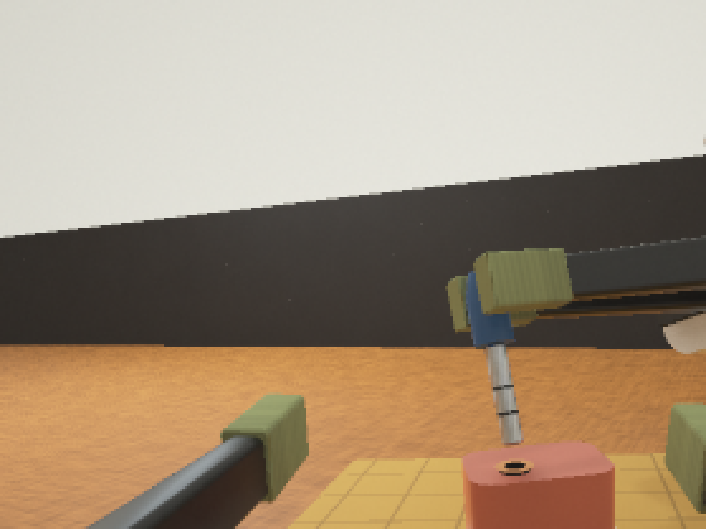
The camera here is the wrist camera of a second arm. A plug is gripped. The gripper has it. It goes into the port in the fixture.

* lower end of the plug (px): [513, 445]
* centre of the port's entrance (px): [514, 465]
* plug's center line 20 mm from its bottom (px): [500, 378]
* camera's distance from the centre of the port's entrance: 18.5 cm
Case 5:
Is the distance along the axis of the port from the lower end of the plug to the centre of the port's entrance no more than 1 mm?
no
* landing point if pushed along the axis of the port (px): [514, 465]
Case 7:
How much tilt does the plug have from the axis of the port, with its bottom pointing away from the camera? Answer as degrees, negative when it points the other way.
-16
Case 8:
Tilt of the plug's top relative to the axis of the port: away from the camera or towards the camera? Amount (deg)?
16° away
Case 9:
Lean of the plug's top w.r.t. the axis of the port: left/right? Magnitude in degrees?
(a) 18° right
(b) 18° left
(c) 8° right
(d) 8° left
d
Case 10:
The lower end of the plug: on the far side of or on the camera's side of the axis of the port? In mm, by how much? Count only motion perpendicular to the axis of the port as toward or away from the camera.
Can't tell exactly from this view: somewhere between 7.0 mm to the camera's side and 3.0 mm to the far side. A closer look or another angle would help.
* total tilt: 18°
